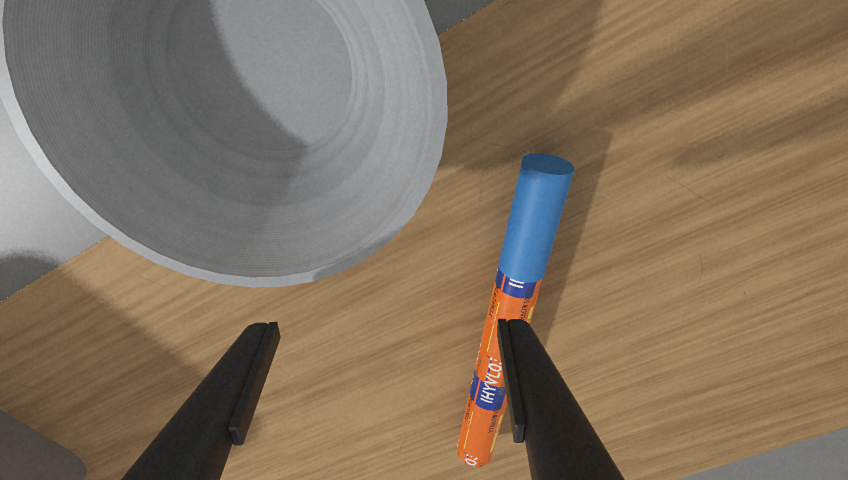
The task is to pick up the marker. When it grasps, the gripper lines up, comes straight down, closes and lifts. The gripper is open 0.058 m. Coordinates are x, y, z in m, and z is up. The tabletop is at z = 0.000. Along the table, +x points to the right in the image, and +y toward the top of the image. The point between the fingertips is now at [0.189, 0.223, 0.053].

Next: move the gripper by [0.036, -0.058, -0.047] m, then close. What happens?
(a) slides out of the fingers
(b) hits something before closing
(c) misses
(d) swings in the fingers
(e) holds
e

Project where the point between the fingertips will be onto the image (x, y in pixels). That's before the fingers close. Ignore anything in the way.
[490, 361]

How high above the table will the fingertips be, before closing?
0.007 m

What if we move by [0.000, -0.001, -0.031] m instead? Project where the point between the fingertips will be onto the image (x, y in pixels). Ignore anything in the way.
[394, 264]

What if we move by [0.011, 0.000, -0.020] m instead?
[429, 283]

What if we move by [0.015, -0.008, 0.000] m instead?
[444, 348]

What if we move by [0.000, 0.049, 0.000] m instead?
[379, 156]

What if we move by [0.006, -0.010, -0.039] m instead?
[414, 275]

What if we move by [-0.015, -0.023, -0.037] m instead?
[355, 307]

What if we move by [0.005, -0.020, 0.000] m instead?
[408, 380]
